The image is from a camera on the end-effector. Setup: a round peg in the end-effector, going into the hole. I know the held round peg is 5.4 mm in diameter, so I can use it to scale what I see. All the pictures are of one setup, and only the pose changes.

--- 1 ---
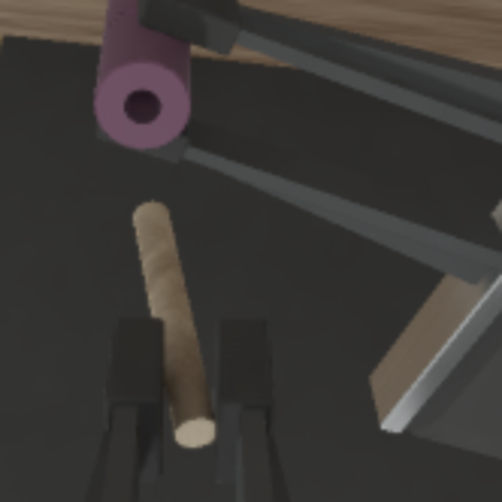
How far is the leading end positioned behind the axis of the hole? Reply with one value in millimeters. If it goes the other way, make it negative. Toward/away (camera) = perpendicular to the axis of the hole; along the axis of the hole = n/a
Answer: 1
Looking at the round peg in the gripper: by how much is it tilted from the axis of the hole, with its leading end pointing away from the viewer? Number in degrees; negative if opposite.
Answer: -3
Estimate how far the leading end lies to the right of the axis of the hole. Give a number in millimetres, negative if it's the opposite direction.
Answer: 2

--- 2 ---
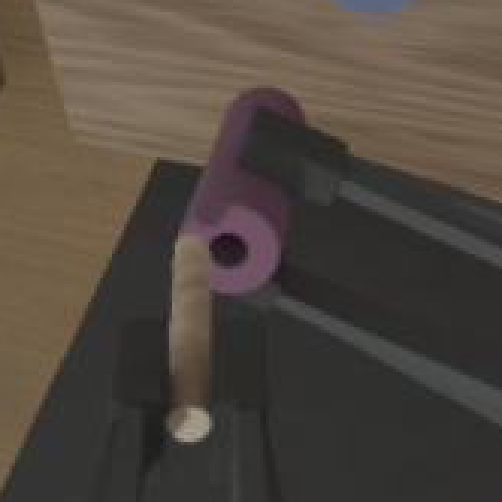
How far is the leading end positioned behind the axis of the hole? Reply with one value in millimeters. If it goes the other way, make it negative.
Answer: -1
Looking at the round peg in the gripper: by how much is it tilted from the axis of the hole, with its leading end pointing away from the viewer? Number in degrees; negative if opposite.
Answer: 3
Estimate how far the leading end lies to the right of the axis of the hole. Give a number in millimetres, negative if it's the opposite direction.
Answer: -6

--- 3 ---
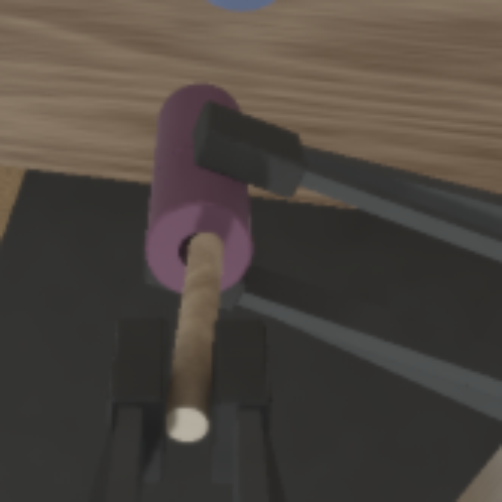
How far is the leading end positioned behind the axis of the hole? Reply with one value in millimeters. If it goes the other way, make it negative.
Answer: -1
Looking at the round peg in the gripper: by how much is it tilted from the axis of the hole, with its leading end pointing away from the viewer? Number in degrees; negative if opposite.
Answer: -1
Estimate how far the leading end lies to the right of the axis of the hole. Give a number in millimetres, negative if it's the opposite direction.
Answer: 1
